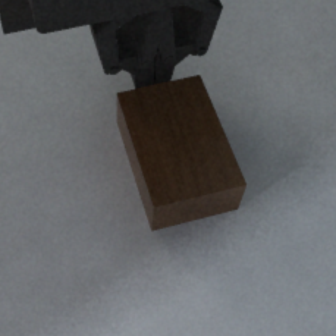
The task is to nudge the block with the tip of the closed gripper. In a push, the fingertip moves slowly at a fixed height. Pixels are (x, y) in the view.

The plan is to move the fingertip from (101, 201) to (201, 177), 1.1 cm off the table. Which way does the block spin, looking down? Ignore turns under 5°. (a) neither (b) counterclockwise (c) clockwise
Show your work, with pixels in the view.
In the view, it goes mostly right.
The center of mass is at (176, 150).
The push's line passes below the center of mass.
Pushing right, below the center of mass, turns it counterclockwise.
Answer: b
